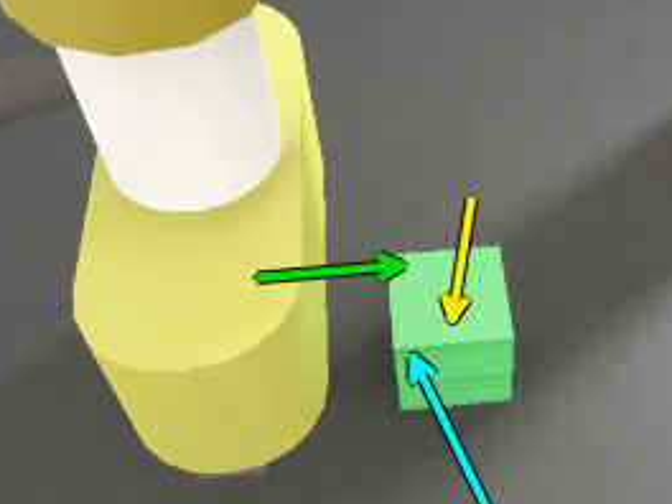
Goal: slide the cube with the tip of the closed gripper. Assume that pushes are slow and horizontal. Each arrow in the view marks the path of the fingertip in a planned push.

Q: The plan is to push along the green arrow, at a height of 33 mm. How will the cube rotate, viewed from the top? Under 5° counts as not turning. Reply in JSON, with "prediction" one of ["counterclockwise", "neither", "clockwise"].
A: {"prediction": "clockwise"}
